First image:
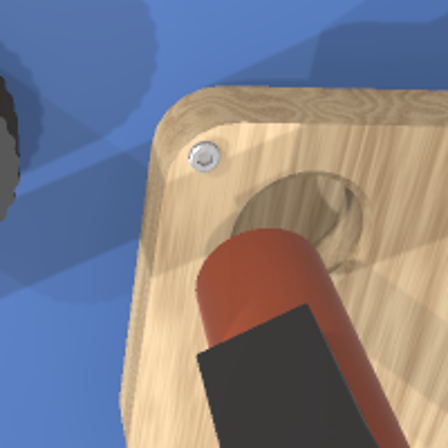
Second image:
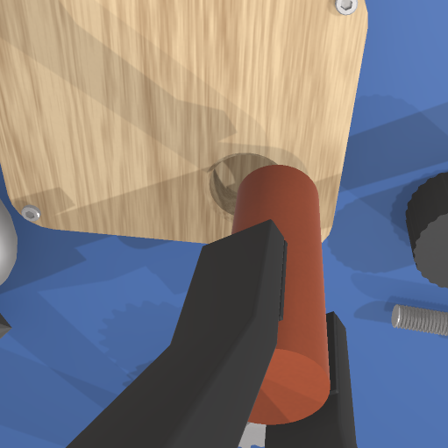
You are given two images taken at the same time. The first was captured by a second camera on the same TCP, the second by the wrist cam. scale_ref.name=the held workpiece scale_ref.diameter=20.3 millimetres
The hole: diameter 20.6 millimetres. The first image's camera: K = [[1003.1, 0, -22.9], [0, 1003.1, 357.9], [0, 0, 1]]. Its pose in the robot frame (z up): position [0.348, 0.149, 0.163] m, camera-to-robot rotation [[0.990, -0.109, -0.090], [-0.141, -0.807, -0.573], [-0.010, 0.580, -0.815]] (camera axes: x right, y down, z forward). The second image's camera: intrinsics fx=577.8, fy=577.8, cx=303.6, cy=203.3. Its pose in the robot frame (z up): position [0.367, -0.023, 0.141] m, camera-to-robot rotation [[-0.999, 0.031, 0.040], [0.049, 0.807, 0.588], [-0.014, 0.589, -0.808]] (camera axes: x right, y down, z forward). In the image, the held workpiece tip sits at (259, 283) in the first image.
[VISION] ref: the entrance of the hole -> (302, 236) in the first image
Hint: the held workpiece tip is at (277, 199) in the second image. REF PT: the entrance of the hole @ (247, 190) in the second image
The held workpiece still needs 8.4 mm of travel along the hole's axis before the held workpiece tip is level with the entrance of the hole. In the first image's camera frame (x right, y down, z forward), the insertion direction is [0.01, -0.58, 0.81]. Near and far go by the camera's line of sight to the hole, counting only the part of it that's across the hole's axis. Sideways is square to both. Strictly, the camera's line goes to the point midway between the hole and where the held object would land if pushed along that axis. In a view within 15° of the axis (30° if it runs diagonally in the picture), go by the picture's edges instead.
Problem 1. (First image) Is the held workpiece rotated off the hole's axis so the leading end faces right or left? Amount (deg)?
right, 2°

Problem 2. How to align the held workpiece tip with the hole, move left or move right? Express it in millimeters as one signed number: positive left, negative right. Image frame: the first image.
-9.1

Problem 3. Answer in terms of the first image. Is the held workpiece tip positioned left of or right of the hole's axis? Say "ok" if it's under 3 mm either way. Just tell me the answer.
left

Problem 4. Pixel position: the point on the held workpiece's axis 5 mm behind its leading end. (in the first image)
(265, 300)

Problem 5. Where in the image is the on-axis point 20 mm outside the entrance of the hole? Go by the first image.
(336, 301)

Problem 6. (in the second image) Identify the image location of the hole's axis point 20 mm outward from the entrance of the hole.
(239, 239)

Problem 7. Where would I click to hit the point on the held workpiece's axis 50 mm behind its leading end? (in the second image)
(271, 360)

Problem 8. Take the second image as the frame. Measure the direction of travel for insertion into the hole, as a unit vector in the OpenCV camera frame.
[0.01, -0.59, 0.81]

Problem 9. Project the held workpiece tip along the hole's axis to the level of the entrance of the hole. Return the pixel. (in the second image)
(279, 180)

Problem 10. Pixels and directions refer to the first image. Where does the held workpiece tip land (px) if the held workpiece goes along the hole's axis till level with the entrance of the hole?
(248, 257)
